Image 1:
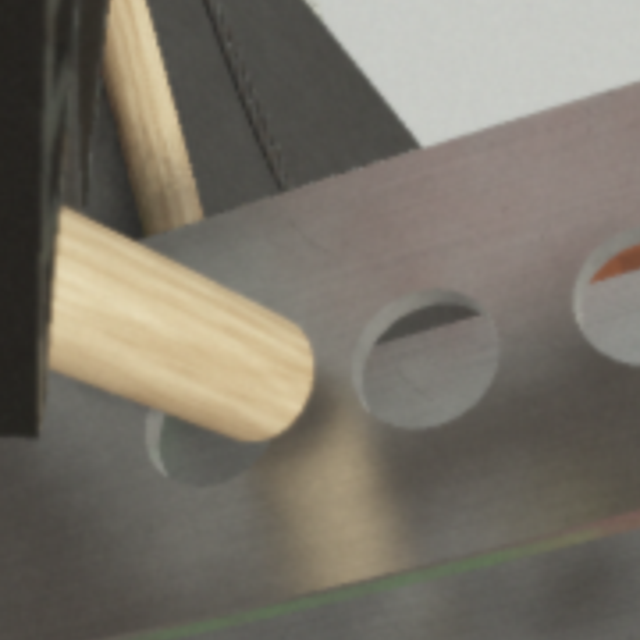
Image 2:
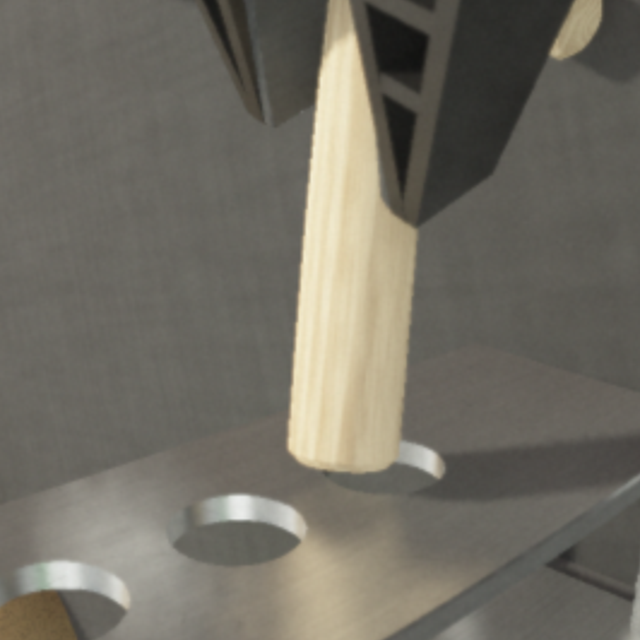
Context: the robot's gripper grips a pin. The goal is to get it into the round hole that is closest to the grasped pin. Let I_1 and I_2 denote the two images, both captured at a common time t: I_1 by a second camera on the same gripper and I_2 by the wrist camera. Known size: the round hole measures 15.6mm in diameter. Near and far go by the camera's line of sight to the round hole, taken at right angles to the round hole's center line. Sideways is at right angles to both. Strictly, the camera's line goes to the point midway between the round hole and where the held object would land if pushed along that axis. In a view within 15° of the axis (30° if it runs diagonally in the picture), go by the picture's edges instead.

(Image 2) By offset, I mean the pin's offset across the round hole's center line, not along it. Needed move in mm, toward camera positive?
-5.7 mm

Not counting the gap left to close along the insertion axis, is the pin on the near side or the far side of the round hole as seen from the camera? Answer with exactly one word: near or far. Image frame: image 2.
near

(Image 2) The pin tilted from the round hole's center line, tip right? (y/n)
No

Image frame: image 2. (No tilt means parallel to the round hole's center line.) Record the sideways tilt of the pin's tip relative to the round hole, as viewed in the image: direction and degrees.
Left, 4°

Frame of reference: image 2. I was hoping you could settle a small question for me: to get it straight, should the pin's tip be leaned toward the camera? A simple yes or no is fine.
No
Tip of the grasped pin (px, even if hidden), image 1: (264, 381)
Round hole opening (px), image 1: (211, 417)
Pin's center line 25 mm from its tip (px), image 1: (105, 310)
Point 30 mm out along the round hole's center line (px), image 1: (70, 280)
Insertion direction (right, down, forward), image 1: [0.44, 0.40, 0.80]
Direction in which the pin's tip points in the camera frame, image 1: [0.62, 0.22, 0.75]
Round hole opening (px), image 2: (382, 465)
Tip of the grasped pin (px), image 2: (343, 461)
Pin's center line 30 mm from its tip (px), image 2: (363, 209)
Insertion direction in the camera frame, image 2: [-0.05, 0.98, 0.22]
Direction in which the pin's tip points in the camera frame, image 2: [-0.09, 1.00, -0.03]
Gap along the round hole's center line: 3.3 mm
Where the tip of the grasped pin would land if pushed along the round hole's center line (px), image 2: (343, 485)
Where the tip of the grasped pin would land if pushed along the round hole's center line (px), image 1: (276, 394)
